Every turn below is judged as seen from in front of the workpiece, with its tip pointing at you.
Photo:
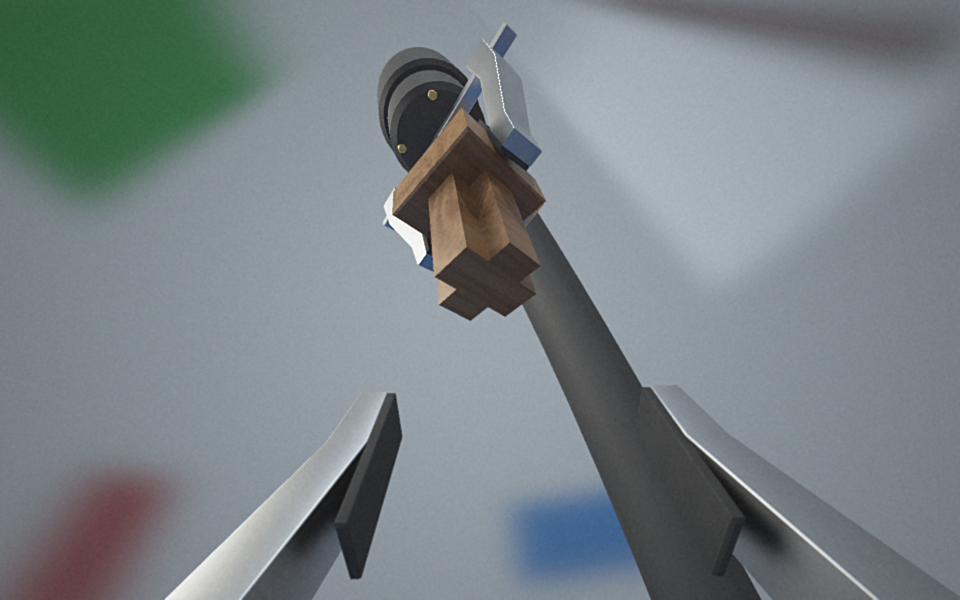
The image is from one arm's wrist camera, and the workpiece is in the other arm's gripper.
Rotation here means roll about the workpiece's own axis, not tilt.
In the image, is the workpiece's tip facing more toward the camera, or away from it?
toward
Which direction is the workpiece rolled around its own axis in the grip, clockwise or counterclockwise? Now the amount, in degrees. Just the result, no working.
6 degrees clockwise
